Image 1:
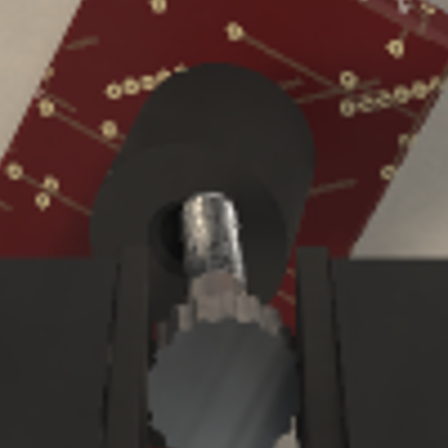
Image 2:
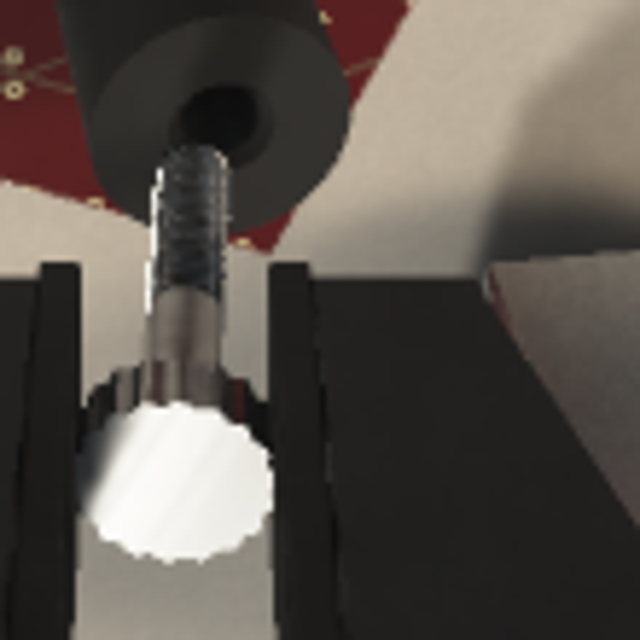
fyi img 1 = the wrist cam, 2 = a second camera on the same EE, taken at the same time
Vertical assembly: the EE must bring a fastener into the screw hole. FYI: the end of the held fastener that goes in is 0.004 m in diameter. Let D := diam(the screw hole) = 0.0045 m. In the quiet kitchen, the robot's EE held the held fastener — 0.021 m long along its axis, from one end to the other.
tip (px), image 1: x=209, y=216
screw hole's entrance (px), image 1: x=188, y=239
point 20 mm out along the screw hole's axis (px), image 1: x=122, y=404
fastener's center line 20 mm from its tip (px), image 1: x=223, y=378
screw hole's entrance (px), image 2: x=221, y=128
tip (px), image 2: x=193, y=171
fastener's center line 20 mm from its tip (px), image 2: x=175, y=460
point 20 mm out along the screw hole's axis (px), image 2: x=307, y=402
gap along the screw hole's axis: 0.5 mm
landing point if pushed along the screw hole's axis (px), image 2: x=192, y=165
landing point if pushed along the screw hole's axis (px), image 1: x=210, y=212
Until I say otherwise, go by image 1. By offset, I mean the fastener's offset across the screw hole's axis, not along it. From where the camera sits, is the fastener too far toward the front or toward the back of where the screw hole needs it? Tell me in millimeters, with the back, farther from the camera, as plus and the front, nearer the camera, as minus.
-2.6 mm
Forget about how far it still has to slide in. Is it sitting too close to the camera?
Yes
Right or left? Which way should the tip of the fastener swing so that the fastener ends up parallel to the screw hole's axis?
right
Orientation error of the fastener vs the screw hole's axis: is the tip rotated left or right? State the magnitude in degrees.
left, 12°
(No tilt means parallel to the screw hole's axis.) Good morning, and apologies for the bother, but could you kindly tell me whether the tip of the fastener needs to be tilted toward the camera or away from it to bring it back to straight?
Toward
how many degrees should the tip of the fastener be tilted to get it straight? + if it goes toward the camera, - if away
+5°
